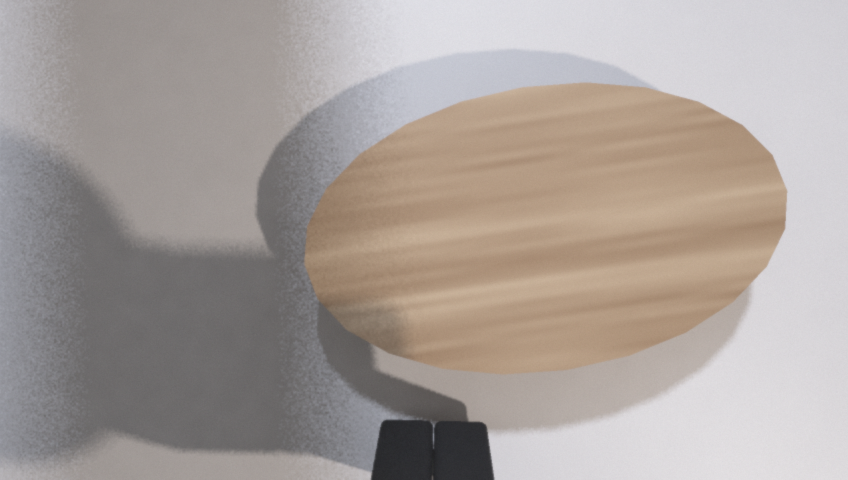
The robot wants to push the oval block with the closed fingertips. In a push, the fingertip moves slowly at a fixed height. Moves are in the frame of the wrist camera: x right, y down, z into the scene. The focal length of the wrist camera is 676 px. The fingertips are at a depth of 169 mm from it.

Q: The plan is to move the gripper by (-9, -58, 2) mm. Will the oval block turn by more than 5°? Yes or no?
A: Yes

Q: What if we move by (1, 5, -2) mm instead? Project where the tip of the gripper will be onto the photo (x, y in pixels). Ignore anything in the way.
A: (438, 475)
